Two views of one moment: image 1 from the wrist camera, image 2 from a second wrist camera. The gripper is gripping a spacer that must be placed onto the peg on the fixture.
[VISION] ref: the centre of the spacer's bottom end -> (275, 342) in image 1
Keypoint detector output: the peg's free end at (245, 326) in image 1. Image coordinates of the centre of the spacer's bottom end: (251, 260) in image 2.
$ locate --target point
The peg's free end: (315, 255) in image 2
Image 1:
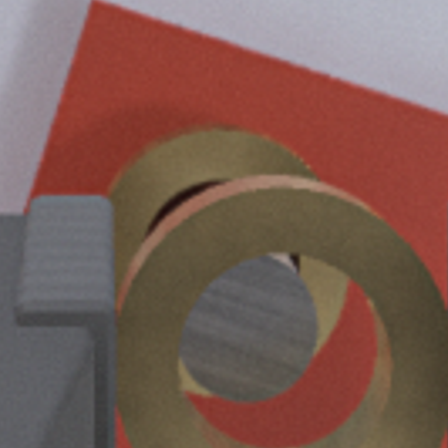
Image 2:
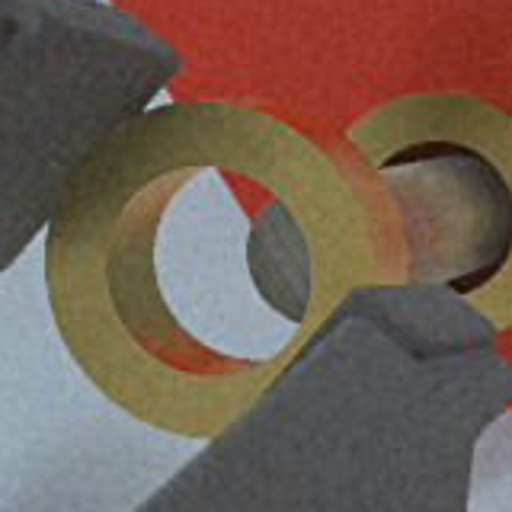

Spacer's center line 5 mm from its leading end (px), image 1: (281, 356)
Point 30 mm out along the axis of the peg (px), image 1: (280, 416)
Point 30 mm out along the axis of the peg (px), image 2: (144, 305)
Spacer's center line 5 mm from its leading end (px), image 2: (223, 267)
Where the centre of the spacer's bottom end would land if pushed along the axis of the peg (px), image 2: (297, 247)
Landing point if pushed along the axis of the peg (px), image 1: (265, 319)

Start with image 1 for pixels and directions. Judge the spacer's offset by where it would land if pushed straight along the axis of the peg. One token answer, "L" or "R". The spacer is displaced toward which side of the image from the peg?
R

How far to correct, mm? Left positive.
1.6 mm

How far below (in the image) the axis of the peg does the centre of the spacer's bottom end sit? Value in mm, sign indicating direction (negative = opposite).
-0.5

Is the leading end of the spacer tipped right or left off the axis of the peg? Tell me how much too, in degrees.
0°

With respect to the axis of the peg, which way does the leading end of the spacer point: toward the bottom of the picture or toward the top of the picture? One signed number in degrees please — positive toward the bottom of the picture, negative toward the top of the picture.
0

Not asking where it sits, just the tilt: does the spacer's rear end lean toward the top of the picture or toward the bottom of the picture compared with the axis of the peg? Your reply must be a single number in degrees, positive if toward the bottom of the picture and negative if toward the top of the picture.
0

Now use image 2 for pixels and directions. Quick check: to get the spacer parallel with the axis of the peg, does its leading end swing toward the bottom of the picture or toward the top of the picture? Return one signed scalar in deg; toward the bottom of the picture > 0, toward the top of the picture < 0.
0
